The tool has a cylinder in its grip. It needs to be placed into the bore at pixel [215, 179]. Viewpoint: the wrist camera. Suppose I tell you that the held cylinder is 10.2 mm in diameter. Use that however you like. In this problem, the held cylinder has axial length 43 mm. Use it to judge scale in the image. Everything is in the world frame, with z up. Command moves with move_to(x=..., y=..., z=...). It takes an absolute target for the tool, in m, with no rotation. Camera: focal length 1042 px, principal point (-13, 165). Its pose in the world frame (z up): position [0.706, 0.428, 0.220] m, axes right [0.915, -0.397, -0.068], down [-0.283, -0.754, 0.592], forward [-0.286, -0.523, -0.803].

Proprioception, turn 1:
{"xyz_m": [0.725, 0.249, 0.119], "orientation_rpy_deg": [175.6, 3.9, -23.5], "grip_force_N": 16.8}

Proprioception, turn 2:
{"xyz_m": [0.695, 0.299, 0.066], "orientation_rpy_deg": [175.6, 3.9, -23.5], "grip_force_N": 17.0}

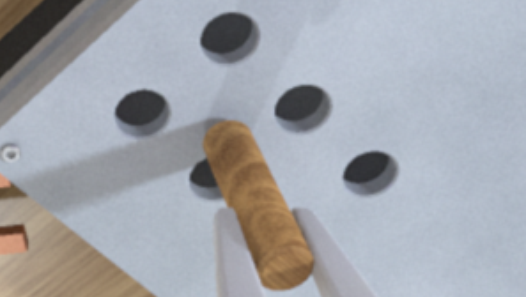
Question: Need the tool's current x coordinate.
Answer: 0.695

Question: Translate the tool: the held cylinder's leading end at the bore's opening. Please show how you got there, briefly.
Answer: Now at [0.695, 0.299, 0.066]
Move by [-0.005, -0.010, 0.000]
x: 0.695 - 0.005 = 0.690
y: 0.299 - 0.010 = 0.289
z: 0.066 + 0.000 = 0.066
Final answer: move_to(x=0.690, y=0.289, z=0.066)

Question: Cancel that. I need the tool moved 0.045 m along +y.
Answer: move_to(x=0.695, y=0.344, z=0.066)
